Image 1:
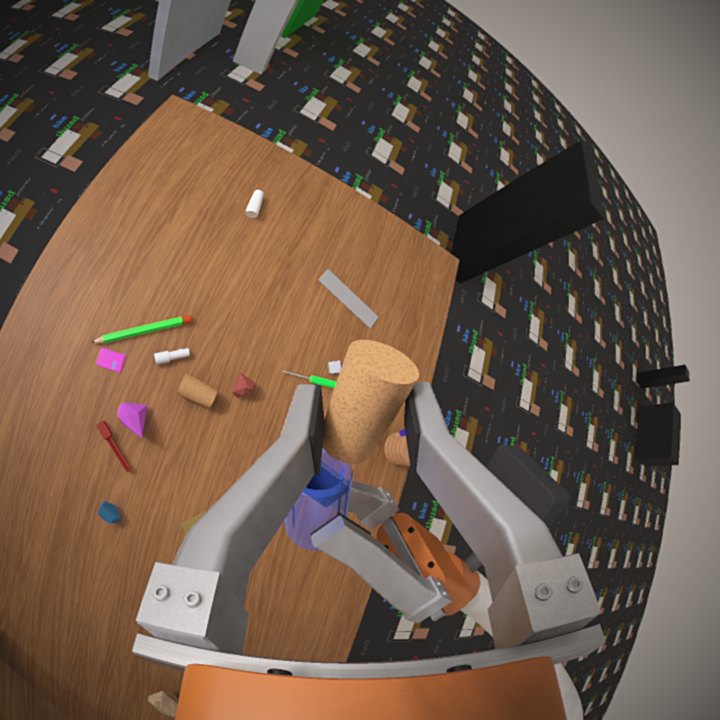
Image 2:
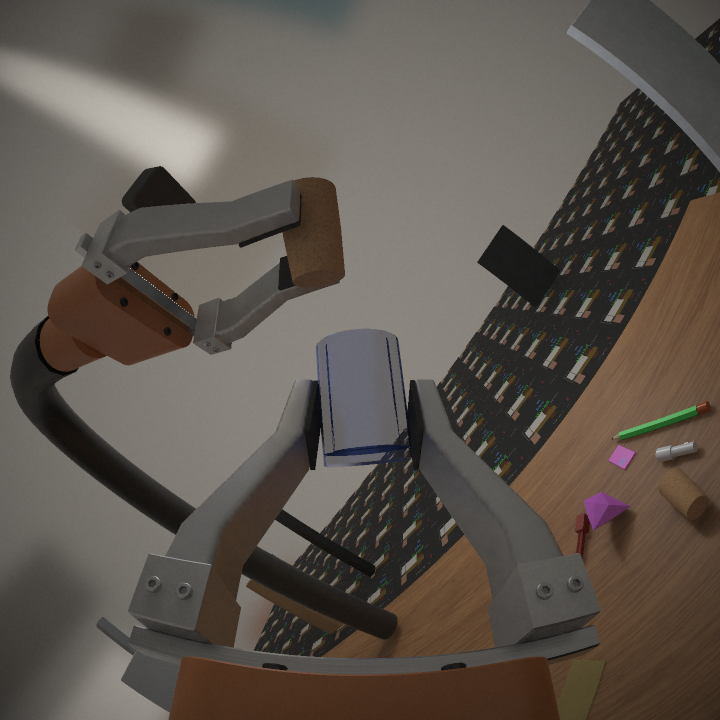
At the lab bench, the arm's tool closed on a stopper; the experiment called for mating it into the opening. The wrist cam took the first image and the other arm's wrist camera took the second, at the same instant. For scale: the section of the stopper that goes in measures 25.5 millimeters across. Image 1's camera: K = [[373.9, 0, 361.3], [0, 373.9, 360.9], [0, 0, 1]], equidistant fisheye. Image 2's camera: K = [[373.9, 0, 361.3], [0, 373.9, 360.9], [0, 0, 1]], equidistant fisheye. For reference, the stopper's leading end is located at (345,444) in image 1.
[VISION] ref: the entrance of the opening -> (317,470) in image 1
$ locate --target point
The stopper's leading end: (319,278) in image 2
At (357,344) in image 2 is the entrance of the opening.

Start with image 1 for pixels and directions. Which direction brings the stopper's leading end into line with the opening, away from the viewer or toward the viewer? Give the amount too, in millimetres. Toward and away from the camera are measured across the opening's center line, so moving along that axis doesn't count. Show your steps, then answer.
Image 1: tip at (345,444), opening at (317,470)
Image 2: tip at (319,278), opening at (357,344)
Let g be the gap along the axis, d the offset away from image 1's camera, and s the offset to the right in image 1
s ≈ 11.4 mm
In image 1 it looks 11.5 mm out along the axis: 0.69 g + 0.73 d - 0.03 s = 11.5
In image 2 it looks -13.2 mm across the axis (right is positive): 0.96 d - 0.29 s = -13.2
Solving: g = 28.1 mm, d = -10.3 mm
Answer: Away, 10.3 mm
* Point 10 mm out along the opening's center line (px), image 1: (318,455)
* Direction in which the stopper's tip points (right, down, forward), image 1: [-0.35, 0.82, 0.46]
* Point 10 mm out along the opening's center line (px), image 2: (354,322)
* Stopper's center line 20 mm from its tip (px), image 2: (312,236)
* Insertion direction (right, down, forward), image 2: [0.09, 0.95, -0.31]
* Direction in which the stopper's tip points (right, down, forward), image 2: [0.17, 0.98, -0.08]
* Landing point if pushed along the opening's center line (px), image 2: (322,341)
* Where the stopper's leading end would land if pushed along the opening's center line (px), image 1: (340,488)
